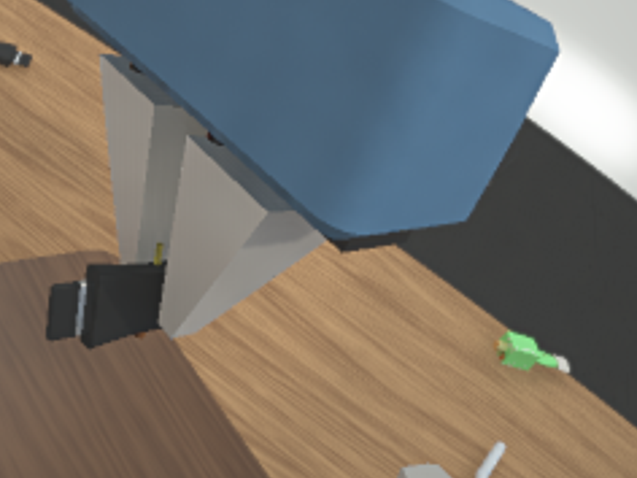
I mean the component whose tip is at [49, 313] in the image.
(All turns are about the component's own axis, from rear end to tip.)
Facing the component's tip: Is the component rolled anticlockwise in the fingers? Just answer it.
Yes
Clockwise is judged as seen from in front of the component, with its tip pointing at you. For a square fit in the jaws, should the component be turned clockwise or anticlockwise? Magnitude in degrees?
15.4° clockwise
